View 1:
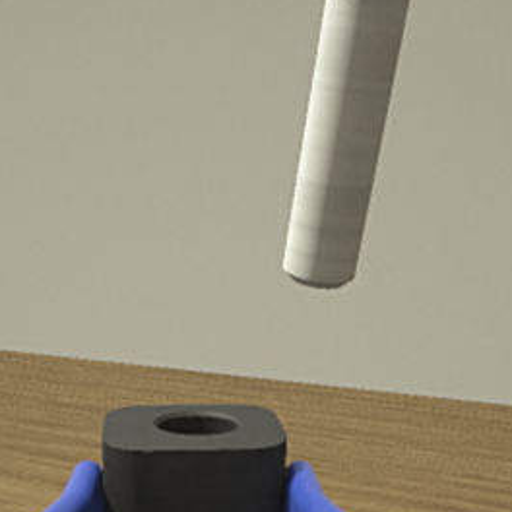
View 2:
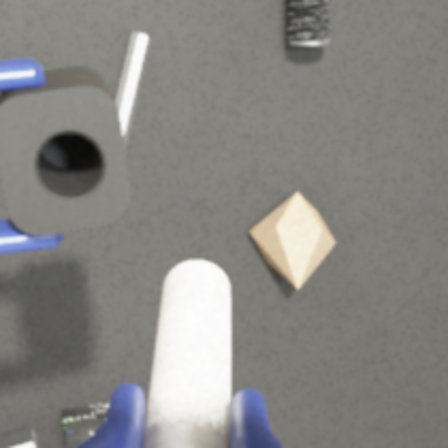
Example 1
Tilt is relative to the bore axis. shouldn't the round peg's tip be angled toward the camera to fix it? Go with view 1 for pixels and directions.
yes

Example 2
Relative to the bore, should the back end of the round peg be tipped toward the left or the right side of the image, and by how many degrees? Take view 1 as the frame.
Toward the left side, 7 degrees

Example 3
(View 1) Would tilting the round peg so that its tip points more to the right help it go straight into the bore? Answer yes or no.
yes

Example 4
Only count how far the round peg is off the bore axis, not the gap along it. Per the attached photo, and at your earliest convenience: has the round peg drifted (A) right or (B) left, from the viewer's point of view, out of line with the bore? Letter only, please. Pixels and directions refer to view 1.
A

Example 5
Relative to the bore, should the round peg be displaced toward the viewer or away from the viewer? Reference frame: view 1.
Toward the viewer

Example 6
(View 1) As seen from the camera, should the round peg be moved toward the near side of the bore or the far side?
near

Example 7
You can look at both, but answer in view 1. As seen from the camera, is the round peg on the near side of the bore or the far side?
far
